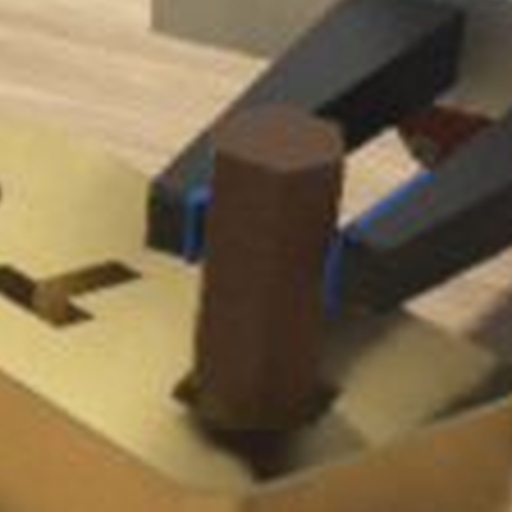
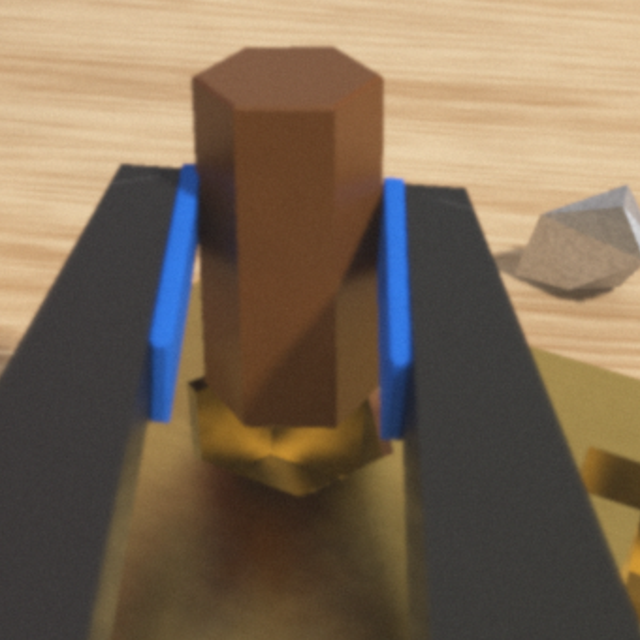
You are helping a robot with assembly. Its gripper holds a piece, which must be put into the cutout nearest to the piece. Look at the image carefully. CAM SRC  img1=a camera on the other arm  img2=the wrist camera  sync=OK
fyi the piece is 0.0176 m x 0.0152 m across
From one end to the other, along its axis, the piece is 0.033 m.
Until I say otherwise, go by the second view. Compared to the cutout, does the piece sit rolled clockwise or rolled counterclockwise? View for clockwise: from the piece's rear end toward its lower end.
Counterclockwise
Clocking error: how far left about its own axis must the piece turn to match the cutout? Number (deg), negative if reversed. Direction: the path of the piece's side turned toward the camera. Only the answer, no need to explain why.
22
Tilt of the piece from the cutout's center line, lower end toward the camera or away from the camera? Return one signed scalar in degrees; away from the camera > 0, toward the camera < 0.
-6
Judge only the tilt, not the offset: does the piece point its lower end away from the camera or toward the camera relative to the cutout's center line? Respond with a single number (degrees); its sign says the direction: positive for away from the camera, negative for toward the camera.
-6
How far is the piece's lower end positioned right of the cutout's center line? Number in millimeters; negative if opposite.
0.3
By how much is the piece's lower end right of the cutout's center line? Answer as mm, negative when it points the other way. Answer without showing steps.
0.3
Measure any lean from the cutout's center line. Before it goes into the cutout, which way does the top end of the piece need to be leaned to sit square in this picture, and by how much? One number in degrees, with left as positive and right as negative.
-5°
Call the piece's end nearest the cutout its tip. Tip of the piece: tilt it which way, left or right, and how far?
5° to the left
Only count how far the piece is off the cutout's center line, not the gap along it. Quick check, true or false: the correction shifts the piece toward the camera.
True
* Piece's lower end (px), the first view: x=252, y=372
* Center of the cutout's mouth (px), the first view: x=256, y=392
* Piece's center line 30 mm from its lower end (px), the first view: x=277, y=161
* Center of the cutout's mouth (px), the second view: x=287, y=417
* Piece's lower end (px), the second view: x=293, y=385
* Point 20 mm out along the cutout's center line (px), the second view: x=300, y=250
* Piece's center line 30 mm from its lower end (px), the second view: x=287, y=107
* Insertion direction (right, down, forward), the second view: [-0.04, 0.88, 0.47]
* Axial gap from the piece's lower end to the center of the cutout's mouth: 3.2 mm
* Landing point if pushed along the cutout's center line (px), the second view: x=291, y=410
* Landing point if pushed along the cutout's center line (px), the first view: x=250, y=395
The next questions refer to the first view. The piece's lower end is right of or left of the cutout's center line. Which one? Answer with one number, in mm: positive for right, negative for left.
-0.7
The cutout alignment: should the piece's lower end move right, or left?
Right
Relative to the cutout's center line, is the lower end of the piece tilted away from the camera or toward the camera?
Away
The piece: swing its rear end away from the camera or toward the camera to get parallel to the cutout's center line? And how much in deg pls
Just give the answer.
Away, 7°
